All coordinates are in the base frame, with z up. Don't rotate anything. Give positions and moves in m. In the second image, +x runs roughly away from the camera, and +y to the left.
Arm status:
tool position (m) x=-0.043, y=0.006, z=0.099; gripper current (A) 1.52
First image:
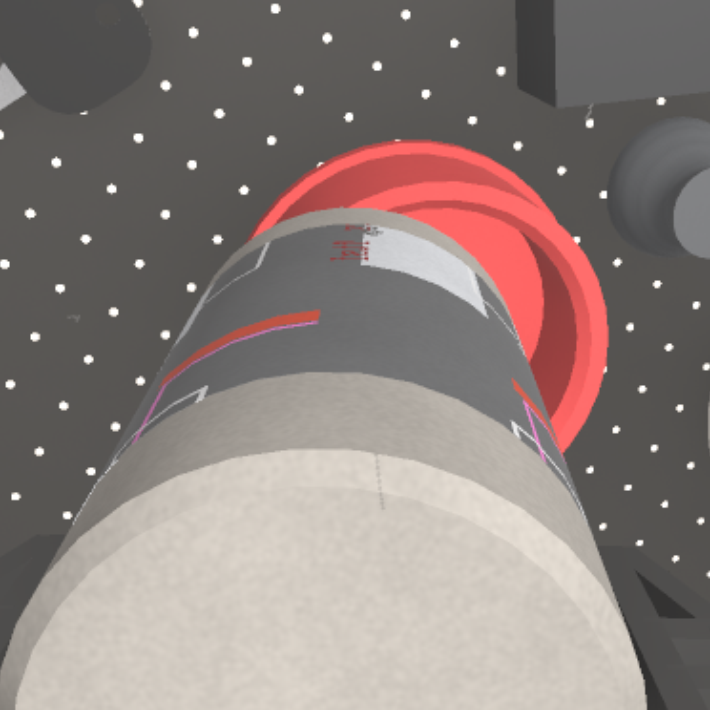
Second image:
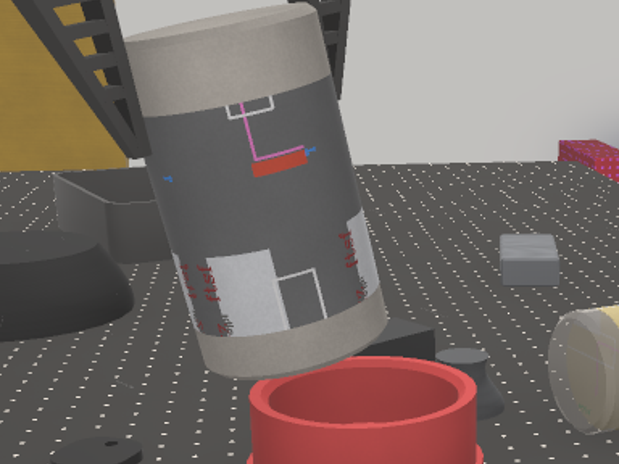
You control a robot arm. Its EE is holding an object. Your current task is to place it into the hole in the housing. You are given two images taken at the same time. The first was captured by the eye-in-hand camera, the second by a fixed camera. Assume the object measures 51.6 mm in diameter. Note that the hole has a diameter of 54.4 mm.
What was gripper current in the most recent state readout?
1.52 A
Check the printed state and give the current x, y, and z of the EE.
x=-0.043, y=0.006, z=0.099
